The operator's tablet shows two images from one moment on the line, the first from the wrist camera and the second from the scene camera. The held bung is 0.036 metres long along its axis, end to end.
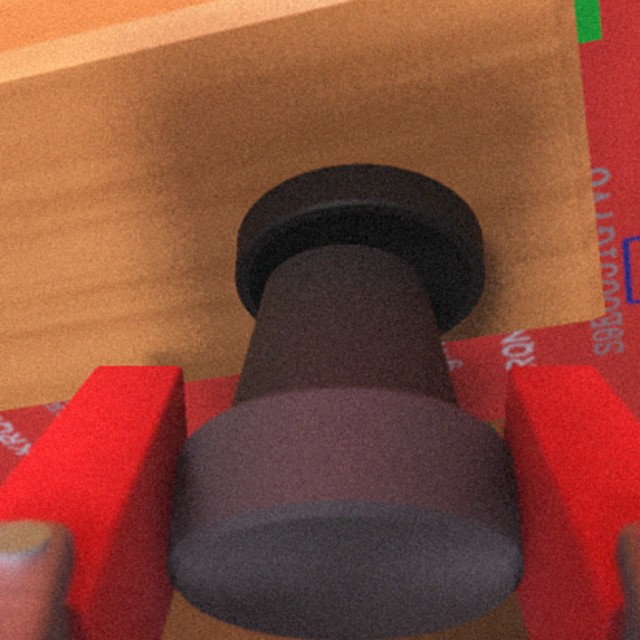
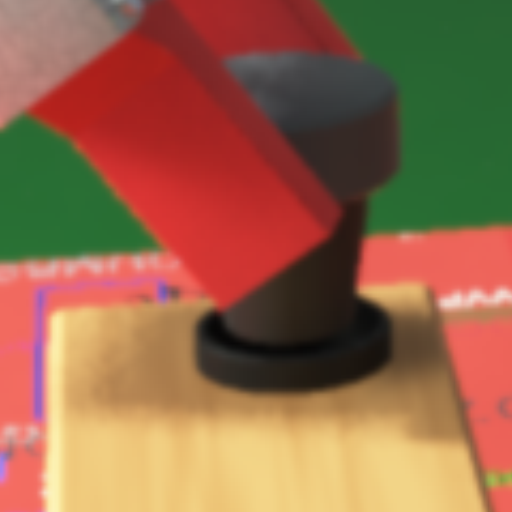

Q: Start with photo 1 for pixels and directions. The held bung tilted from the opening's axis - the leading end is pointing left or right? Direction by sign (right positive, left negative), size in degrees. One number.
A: 0
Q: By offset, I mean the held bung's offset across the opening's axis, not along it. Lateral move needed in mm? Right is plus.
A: 1.7 mm
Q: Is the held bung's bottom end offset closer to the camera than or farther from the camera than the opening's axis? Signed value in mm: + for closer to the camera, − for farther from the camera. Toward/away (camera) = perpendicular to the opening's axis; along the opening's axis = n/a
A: -0.1
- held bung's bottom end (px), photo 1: (345, 297)
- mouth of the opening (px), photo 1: (360, 287)
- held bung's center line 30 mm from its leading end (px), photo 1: (345, 532)
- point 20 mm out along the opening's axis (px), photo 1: (361, 435)
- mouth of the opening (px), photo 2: (292, 322)
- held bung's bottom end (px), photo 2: (290, 318)
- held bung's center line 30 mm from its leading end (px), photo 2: (277, 126)
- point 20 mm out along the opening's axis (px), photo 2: (284, 195)
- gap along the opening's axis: 1.3 mm
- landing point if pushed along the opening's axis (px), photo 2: (290, 326)
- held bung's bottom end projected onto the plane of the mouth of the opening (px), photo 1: (345, 288)
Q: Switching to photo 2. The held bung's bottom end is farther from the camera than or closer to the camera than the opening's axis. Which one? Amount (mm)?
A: closer, 1.7 mm
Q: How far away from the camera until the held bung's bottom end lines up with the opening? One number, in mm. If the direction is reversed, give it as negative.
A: 1.7
